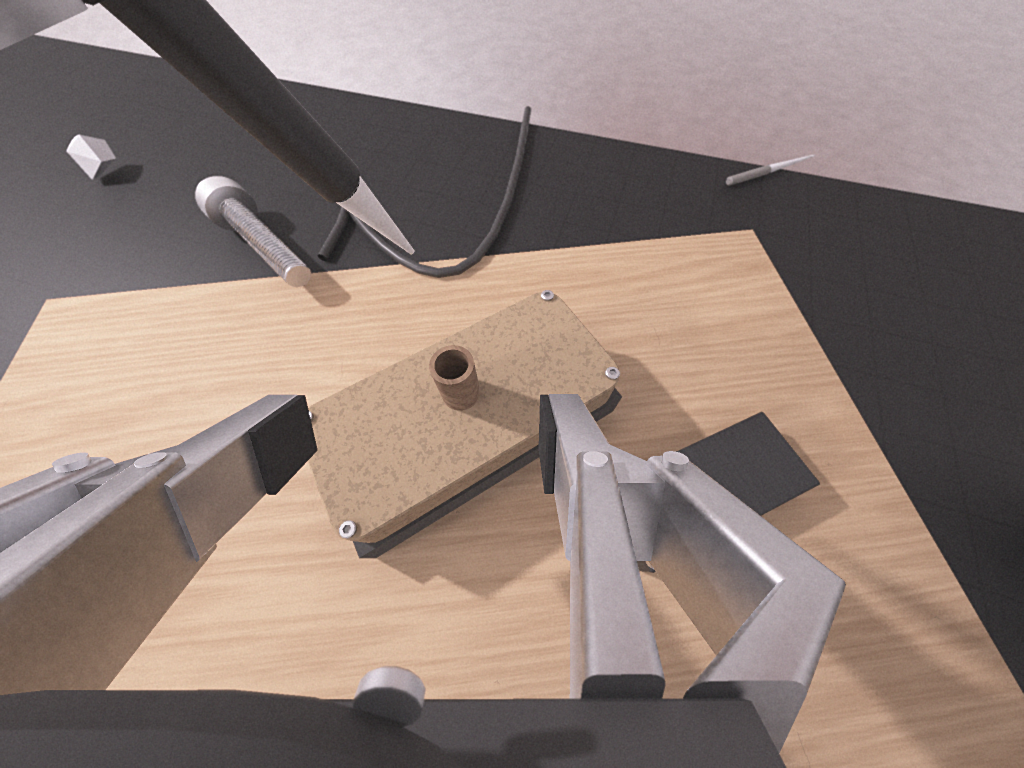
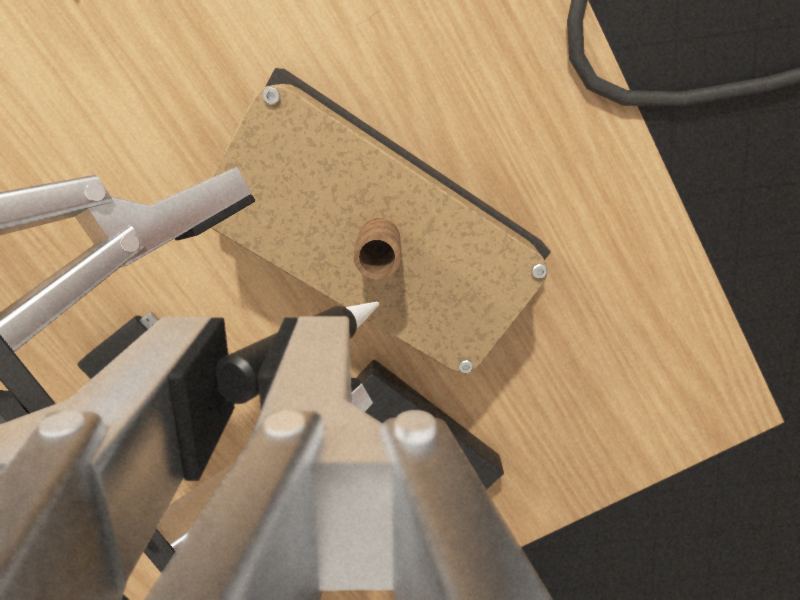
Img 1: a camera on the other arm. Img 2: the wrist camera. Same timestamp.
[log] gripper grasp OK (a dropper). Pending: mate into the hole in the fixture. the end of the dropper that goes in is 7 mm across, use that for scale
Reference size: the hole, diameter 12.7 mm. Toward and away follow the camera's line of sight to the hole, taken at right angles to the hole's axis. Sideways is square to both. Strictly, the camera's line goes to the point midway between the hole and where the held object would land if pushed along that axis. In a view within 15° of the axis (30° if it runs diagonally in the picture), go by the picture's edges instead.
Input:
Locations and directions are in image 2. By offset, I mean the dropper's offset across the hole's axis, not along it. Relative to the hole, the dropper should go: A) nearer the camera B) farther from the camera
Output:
B

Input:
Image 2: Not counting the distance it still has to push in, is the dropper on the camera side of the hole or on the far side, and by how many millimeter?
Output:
On the camera side, 2.6 mm.

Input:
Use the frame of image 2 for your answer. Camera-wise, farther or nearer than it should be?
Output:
Nearer

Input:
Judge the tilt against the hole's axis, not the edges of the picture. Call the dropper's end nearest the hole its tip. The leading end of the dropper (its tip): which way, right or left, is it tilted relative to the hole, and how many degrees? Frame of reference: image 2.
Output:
Right, 20°

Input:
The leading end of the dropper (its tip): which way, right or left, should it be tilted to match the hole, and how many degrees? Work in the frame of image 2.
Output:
Left, 20°

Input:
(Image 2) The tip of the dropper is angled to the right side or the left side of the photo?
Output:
It is angled to the right side.

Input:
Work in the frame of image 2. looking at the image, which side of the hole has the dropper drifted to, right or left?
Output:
right

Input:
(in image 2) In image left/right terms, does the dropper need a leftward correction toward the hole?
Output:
Yes

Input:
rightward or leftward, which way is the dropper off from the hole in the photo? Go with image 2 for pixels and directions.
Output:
rightward

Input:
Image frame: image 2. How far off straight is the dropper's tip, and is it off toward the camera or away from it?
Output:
7°, away from the camera

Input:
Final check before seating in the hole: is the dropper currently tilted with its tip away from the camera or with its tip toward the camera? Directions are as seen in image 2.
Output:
It is tilted with its tip 7° away from the camera.
